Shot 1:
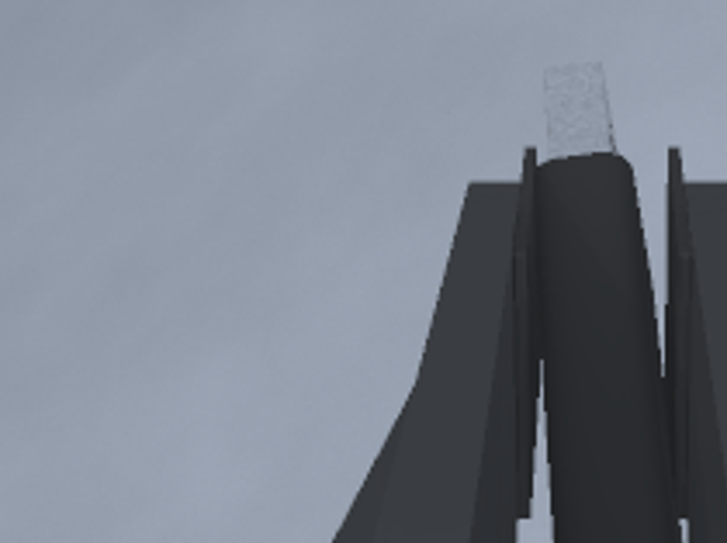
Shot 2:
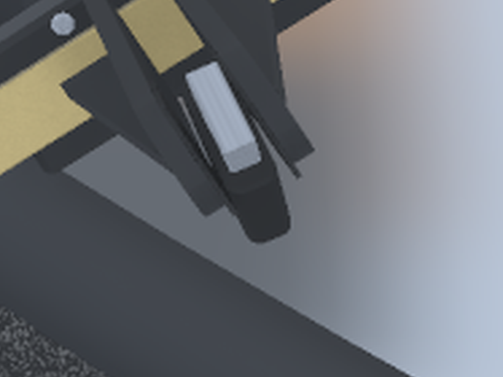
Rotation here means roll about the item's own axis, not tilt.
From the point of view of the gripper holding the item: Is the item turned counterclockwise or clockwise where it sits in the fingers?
Counterclockwise

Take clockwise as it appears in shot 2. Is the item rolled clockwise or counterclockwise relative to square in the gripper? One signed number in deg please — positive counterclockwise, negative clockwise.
-7

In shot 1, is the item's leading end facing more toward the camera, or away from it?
Away

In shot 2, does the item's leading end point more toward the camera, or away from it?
Toward
